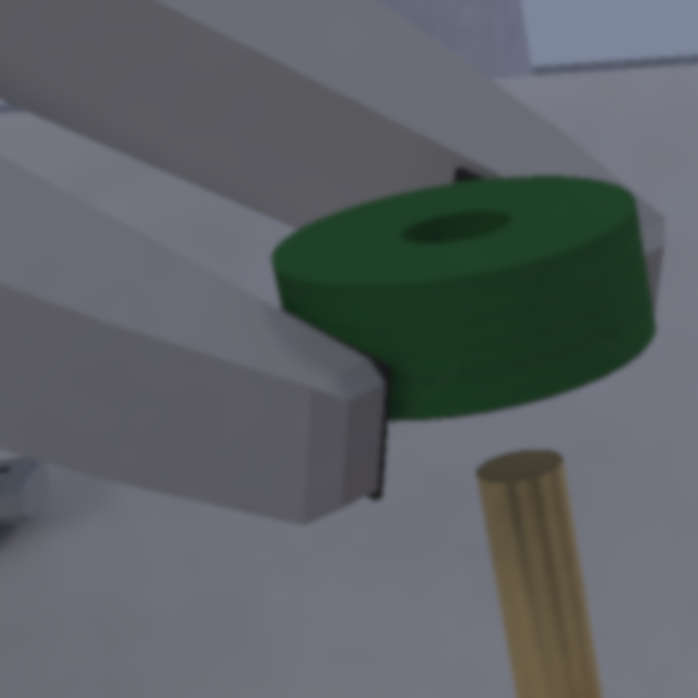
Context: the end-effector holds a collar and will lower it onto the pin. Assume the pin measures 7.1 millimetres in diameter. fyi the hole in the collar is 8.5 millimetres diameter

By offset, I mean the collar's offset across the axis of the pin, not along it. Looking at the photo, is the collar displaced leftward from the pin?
Yes

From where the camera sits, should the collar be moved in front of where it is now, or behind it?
behind

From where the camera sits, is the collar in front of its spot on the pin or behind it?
in front

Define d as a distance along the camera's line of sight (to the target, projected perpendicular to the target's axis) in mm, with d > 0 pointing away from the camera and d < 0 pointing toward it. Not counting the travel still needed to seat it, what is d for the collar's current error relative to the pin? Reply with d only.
-1.8
